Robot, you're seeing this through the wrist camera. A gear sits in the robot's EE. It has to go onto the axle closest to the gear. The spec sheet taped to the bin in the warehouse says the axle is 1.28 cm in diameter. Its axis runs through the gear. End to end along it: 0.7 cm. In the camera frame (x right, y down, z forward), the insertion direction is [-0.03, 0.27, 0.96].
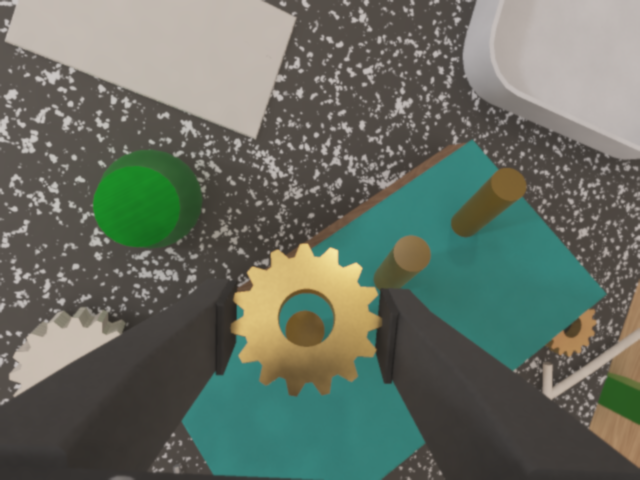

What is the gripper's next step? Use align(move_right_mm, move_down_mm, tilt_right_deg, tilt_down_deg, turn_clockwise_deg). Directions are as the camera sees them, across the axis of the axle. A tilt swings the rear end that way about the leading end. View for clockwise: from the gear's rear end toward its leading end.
align(-0.4, 0.2, 0, 0, 0)
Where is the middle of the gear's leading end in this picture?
[306, 320]
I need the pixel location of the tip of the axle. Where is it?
[304, 330]
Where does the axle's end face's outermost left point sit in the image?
[285, 330]
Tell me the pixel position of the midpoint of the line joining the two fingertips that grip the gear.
[307, 315]
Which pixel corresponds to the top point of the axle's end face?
[305, 310]
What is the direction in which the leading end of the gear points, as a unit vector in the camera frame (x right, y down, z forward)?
[-0.03, 0.27, 0.96]
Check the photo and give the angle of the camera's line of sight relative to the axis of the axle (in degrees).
4°
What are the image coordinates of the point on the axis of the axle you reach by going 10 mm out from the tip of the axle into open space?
[305, 327]
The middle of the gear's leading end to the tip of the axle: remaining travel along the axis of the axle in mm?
Can't tell exactly from nearly end-on: roughly 26 to 43 mm. A look from the side would settle it.
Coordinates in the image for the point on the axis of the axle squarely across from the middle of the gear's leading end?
[305, 320]
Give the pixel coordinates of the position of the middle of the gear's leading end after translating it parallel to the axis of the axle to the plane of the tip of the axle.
[306, 329]
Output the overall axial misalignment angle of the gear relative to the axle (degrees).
0°
